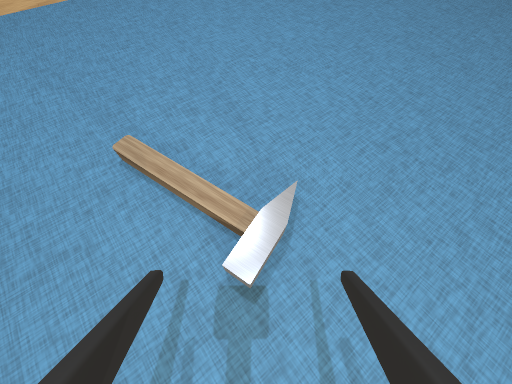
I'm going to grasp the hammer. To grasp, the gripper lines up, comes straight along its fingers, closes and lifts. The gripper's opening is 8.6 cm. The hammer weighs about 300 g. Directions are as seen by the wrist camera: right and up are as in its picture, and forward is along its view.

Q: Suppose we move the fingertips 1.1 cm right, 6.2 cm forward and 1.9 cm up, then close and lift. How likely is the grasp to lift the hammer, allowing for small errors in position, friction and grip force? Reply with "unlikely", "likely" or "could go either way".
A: could go either way
